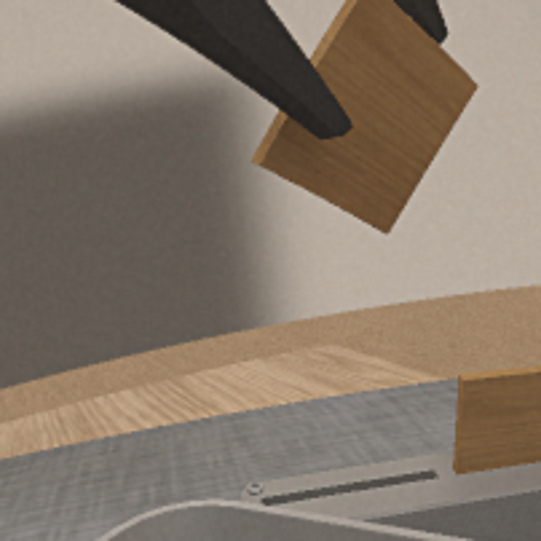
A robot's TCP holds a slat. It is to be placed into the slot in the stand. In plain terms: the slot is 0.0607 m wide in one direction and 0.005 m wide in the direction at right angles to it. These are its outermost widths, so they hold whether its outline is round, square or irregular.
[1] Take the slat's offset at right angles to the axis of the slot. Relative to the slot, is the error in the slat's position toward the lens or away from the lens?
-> Away from the lens
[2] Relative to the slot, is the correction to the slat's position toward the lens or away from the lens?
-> Toward the lens
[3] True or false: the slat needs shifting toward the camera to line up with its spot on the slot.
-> True
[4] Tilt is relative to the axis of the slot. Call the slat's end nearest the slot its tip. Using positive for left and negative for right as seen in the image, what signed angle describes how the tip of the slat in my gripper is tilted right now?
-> 32.2°
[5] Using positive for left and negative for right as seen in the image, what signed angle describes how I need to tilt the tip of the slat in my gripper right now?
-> -32.2°
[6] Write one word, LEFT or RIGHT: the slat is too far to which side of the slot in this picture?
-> LEFT
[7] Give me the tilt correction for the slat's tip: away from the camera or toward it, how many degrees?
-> Away from the camera, 12.7°
